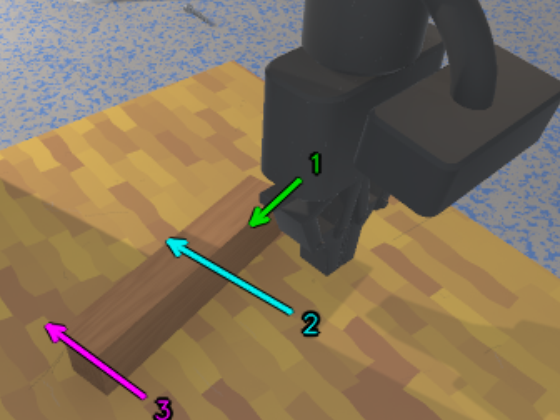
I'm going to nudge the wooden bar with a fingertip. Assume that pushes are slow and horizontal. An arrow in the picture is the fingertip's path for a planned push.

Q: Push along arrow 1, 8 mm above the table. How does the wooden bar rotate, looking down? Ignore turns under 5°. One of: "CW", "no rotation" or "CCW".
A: no rotation
